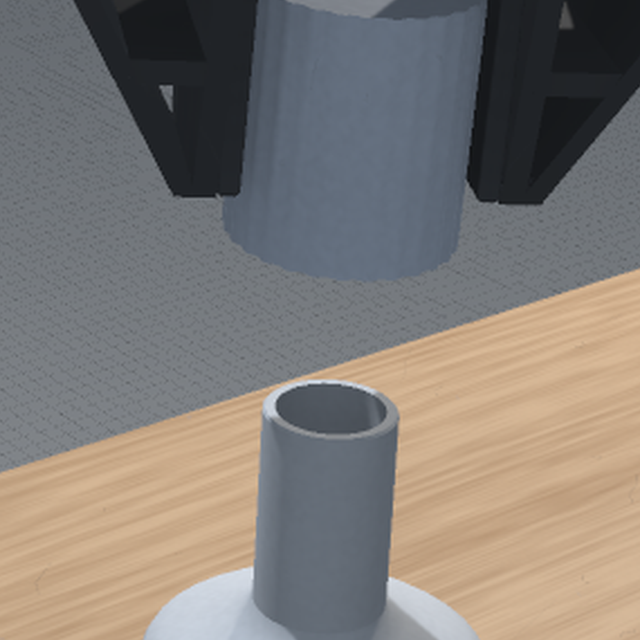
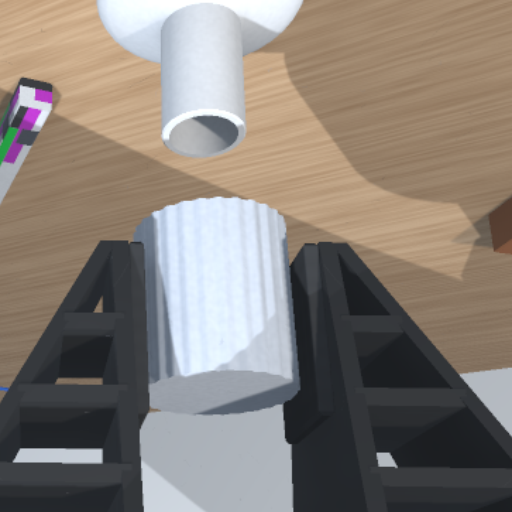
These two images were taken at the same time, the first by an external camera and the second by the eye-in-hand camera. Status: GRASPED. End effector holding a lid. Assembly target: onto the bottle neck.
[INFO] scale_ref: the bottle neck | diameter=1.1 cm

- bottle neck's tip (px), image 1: (330, 408)
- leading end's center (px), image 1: (339, 229)
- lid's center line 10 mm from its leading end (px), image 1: (352, 112)
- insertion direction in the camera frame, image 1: [-0.04, 0.96, 0.29]
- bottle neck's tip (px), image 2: (203, 135)
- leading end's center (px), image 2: (208, 232)
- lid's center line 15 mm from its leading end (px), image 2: (215, 345)
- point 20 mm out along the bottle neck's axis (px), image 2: (207, 271)
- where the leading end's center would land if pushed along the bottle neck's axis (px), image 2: (205, 131)
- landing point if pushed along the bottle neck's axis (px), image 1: (329, 402)

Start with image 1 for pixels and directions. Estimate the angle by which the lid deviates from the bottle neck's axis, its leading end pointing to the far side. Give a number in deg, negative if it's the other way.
+2

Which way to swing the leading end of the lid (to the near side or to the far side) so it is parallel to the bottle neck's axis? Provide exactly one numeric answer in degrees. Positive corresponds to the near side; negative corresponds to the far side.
+2

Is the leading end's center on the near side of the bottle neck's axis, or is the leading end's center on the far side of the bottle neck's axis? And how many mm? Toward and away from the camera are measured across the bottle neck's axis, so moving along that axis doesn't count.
far side, 1.0 mm

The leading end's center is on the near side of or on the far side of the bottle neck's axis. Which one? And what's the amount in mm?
far side, 1.0 mm

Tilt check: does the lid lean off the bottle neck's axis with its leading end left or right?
left

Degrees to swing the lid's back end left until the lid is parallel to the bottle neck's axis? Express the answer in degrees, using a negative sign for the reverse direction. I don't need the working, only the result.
+2

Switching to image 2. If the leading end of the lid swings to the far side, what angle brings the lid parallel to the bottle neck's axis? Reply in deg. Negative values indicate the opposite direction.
+2

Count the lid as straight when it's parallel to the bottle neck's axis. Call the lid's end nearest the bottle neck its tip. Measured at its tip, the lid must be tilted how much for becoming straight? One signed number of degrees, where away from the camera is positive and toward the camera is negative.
+2°
